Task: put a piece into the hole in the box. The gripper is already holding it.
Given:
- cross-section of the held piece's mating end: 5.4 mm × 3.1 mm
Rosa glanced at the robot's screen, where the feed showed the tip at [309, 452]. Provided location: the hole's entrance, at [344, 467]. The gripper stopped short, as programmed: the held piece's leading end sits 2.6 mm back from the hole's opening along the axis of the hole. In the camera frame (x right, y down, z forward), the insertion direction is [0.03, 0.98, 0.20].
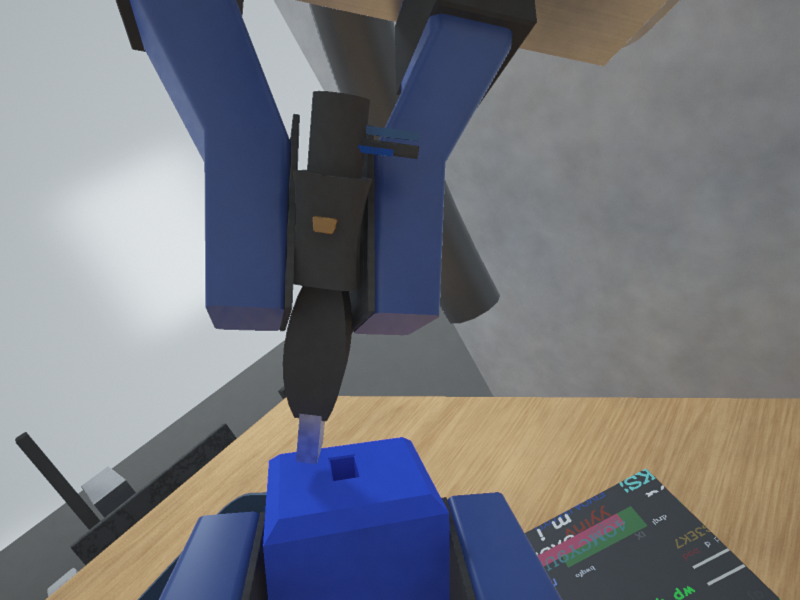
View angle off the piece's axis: 55°
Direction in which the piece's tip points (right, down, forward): [-0.13, 0.95, 0.27]
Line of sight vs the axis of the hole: 59°
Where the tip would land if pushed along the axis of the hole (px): [310, 468]
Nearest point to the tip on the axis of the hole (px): [343, 451]

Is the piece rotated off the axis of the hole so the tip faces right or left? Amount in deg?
Left, 8°

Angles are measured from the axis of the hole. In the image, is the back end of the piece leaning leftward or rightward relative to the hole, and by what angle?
Rightward, 8°

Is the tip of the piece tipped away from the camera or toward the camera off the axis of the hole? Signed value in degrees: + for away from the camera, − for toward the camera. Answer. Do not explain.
+6

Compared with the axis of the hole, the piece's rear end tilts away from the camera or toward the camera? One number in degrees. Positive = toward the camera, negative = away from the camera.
+6

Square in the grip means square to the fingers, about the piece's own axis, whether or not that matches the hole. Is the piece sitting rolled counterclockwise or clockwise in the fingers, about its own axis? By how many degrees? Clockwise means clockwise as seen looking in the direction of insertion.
Clockwise, 15°

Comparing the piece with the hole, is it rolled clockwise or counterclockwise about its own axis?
Clockwise

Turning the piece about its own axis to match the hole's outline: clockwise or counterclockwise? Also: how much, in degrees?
Counterclockwise, 13°
